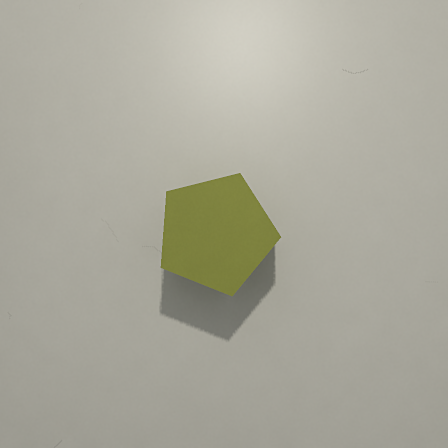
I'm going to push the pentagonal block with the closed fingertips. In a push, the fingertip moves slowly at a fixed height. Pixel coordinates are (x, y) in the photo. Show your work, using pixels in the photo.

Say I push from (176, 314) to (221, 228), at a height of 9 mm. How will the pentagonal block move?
Center of mass: (216, 235)
The line of the push goes through the center of mass.
That leaves almost no lever to turn it.
Answer: It slides along with almost no turn.
